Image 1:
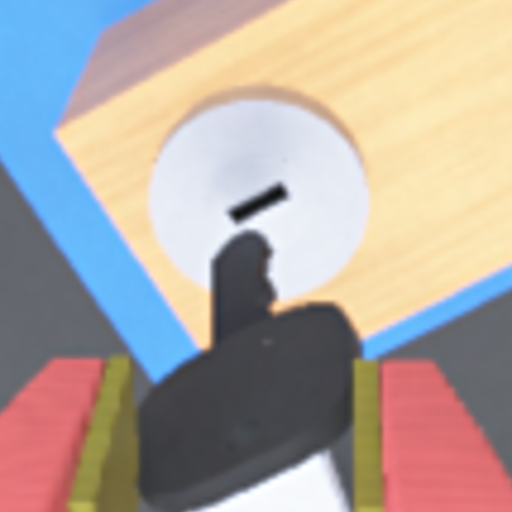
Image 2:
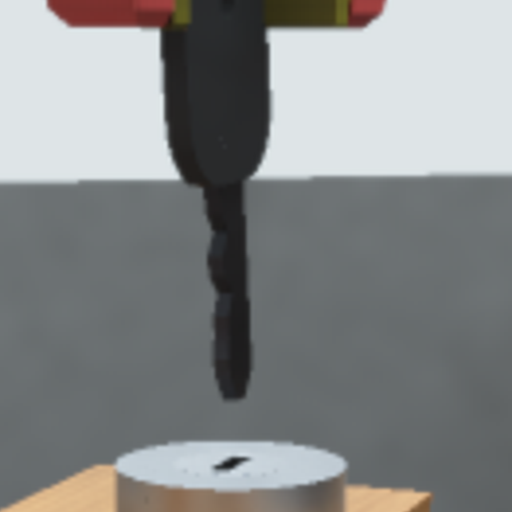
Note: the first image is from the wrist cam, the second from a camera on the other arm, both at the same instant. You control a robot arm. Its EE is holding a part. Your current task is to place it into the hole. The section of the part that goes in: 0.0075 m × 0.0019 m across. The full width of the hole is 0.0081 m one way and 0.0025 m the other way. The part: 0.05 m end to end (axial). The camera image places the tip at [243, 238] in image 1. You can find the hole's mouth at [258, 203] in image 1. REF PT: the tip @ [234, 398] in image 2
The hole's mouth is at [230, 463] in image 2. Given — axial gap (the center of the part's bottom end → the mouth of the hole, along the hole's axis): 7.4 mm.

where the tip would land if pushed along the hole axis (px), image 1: [245, 213]
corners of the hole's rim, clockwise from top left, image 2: [208, 470], [233, 456], [252, 458], [228, 471]

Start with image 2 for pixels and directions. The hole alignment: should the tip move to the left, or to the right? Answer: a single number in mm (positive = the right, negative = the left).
-0.4
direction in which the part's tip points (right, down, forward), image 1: [-0.07, -0.31, 0.95]
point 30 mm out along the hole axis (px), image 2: [231, 204]
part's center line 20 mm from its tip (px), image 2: [225, 226]

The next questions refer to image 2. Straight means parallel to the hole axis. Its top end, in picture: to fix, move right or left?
right
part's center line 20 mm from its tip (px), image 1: [244, 319]
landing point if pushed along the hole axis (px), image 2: [233, 460]

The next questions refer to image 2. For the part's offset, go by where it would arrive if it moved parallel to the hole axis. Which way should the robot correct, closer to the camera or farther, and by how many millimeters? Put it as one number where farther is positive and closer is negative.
-2.0 mm

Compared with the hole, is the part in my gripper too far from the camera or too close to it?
It's too far from the camera.
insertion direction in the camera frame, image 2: [0.00, 0.96, 0.29]

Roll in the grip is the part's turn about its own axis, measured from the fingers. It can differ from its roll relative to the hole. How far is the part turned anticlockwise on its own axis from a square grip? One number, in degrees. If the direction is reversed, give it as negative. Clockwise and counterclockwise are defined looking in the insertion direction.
29
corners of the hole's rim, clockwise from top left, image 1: [225, 210], [281, 180], [291, 196], [235, 226]
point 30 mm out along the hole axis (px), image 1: [248, 316]

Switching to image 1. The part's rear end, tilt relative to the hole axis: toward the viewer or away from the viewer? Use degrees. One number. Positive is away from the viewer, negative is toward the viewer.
1
